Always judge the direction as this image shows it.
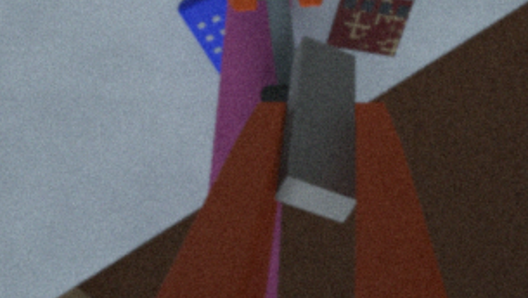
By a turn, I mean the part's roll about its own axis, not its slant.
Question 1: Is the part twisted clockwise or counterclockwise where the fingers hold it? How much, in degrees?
Clockwise, 25°
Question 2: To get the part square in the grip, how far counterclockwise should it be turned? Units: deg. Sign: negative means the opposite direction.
+25
